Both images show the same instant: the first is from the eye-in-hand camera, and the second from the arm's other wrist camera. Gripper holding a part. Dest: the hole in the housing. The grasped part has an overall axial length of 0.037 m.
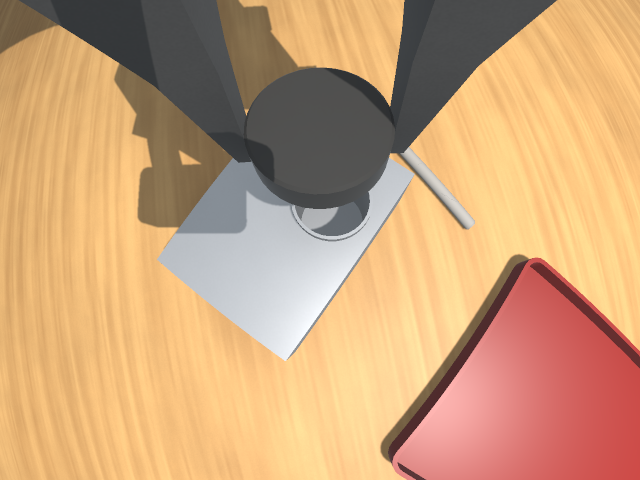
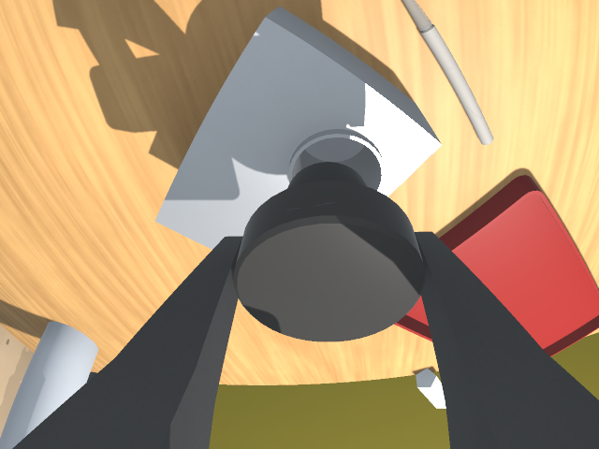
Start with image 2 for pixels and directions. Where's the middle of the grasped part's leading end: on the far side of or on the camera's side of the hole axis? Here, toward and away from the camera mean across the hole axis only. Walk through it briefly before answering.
Image 2: leading end at [327, 197], hole at [337, 177]
Image 1: leading end at [322, 176], hole at [332, 199]
Let g be the gap along the axis, d the offset away from image 2's camera, and s the offset to the right in image 2
s ≈ -3.4 mm
In image 2 it looks 5.8 mm out along the axis: 0.56 g + 0.83 d + 0.02 s = 5.8
In image 1 it looks 8.5 mm out along the axis: 0.32 g - 0.94 d + 0.09 s = 8.5
Solving: g = 16.2 mm, d = -3.9 mm
Answer: camera's side
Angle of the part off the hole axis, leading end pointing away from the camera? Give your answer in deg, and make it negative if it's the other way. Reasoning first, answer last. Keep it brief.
If it were straight, the part would be seen about 37° from end-on
It's seen about 35° from end-on
Its tail end leans 37 - 35 = 2° towards the camera, so its leading end points away from the camera
Answer: 2
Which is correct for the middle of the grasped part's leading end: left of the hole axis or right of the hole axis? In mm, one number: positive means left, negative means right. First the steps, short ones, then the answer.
Leading end at [327, 197], hole at [337, 177]
Gap along the axis ≈ 16.3 mm
Pushed straight in, it lands at [326, 168]
Its miss has a component of 9.9 px left
Scale that way ≈ 2.92 px/mm
Offset = 9.9 / 2.92 = 3.4 mm
Answer: 3.4
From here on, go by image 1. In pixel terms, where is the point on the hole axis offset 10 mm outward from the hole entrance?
[332, 191]
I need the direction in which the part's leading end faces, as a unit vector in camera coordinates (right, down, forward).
[0.03, 0.25, 0.97]
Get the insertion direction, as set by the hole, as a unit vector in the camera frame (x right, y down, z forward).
[0.03, 0.21, 0.98]
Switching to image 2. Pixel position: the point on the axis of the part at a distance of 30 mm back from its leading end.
[329, 271]
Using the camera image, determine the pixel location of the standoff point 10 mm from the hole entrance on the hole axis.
[338, 194]
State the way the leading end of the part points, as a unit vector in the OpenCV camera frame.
[0.05, -0.64, 0.77]
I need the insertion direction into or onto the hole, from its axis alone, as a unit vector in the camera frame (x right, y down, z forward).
[0.05, -0.67, 0.74]
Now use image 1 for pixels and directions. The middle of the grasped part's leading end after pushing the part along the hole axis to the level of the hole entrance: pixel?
[323, 191]
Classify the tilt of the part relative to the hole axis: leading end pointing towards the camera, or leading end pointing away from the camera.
towards
